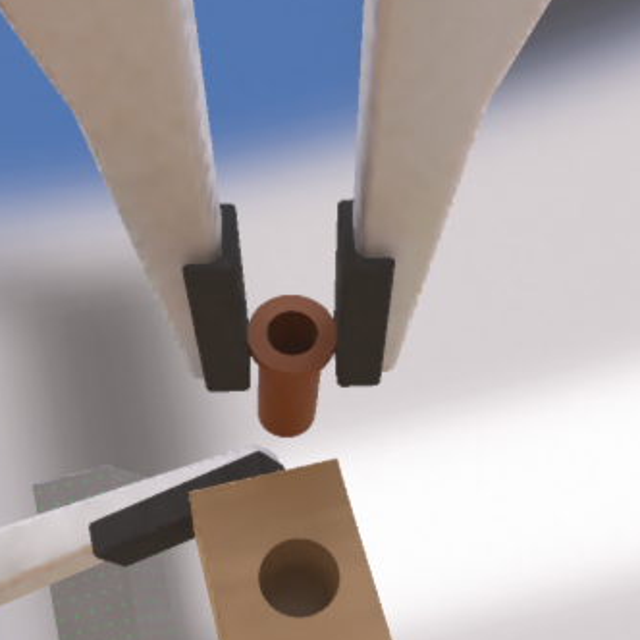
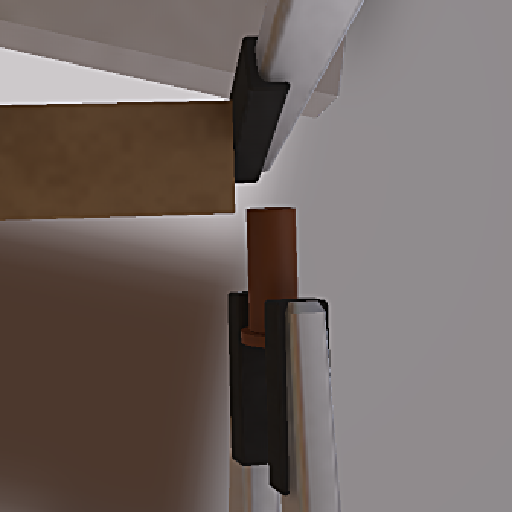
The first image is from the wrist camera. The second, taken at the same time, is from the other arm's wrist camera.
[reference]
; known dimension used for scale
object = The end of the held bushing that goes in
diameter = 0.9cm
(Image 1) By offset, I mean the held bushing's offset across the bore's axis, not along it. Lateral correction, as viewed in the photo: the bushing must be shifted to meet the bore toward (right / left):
Right

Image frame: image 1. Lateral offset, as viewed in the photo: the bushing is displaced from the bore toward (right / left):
Left

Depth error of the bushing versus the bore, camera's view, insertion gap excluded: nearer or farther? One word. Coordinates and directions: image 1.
farther

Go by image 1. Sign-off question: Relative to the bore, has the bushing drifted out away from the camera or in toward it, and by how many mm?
Out away from the camera, 26 mm
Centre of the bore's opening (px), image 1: [299, 577]
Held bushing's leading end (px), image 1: [286, 411]
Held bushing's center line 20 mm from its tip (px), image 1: [291, 348]
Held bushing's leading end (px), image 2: [270, 208]
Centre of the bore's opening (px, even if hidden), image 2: [131, 213]
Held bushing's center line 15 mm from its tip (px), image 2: [273, 290]
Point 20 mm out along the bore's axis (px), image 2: [134, 326]
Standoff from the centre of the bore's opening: 0 mm
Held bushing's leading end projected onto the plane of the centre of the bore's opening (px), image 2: [270, 207]
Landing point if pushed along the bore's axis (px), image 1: [286, 411]
